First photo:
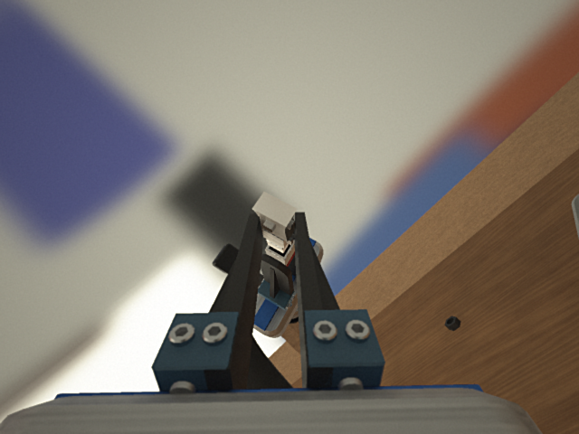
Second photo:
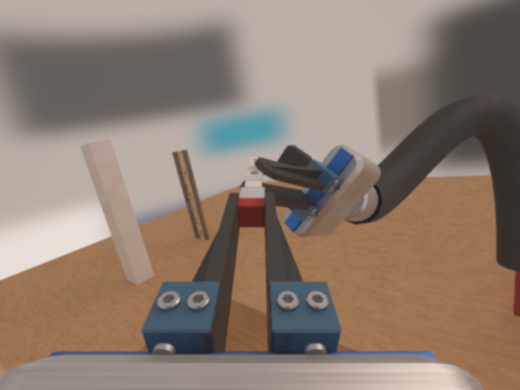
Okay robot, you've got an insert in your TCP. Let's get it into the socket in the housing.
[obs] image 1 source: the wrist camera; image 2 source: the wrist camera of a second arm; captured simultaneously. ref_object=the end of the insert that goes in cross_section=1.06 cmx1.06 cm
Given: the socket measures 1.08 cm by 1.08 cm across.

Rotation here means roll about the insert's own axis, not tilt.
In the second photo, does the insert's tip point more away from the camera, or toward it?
Toward

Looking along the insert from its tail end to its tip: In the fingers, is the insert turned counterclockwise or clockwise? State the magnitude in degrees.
31 degrees clockwise
